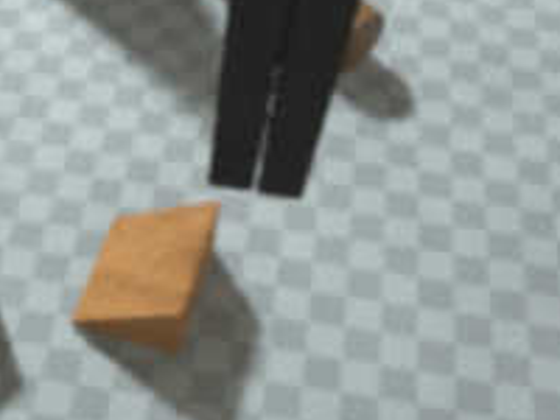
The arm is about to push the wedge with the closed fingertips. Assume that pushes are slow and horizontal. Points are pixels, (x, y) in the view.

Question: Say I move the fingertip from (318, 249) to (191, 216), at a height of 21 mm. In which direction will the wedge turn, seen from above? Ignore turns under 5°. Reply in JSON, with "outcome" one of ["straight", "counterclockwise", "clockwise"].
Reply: {"outcome": "counterclockwise"}
